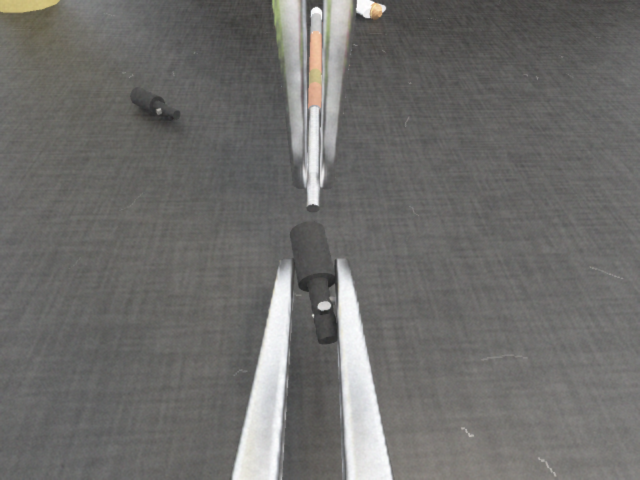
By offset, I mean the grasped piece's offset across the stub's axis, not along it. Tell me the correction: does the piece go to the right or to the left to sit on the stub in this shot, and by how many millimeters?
To the right, 2 millimeters

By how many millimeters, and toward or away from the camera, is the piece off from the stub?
1 mm away from the camera.

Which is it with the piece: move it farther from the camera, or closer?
Move it closer to the camera, 1 mm.

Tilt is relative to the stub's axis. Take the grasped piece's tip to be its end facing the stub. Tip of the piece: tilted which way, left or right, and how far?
10° to the left

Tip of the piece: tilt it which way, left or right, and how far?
10° to the right

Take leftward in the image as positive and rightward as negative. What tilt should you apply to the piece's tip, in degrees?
-10°
